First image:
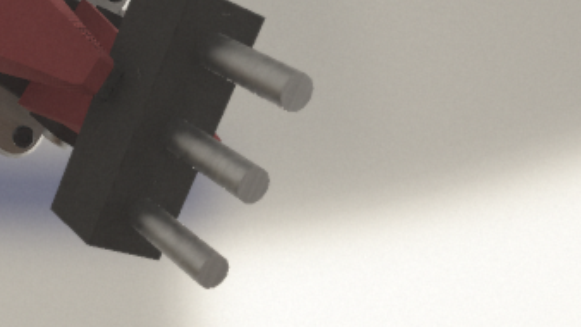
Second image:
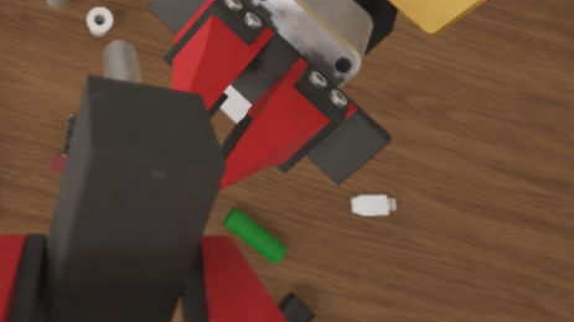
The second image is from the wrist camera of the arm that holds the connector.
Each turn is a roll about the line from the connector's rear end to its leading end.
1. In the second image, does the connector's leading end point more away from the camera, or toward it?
Away
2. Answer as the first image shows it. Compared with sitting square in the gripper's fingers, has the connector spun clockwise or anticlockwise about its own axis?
Anticlockwise
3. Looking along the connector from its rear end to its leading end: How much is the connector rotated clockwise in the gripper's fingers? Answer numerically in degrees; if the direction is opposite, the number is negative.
14
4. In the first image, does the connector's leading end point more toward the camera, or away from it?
Toward
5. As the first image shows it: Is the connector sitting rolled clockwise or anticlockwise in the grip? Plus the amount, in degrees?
14° anticlockwise
